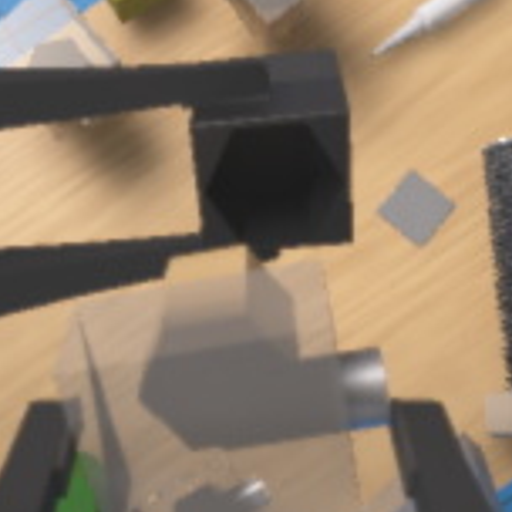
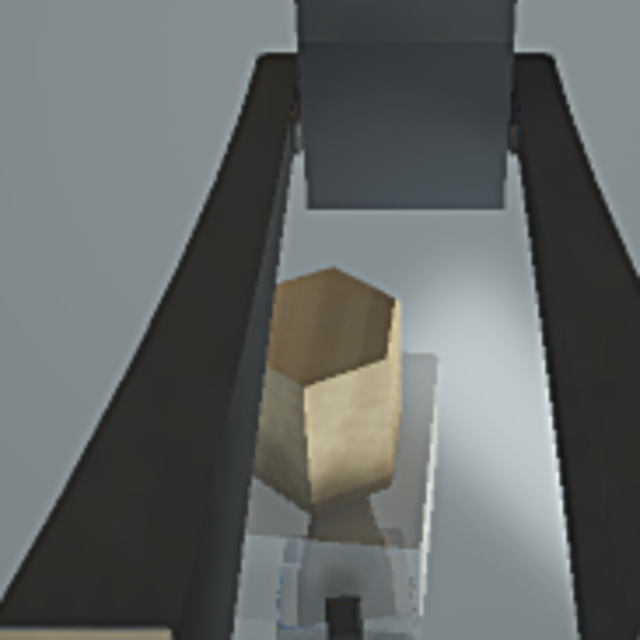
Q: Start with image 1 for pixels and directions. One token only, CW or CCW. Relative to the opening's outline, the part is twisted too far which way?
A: CCW

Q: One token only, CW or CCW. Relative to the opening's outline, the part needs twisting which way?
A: CW

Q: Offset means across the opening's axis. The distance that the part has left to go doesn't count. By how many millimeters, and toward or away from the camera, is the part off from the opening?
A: 14.7 mm away from the camera.

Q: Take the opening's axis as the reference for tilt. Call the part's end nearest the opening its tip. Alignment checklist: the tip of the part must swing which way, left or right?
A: right

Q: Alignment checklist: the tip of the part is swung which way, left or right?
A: left

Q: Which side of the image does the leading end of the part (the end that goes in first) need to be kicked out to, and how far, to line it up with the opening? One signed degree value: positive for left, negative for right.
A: -1.7°

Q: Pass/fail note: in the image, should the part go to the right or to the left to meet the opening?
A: To the right

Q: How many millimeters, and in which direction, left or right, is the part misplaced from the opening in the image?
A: 9.1 mm, left

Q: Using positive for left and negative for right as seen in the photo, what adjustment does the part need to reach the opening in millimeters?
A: -9.1 mm
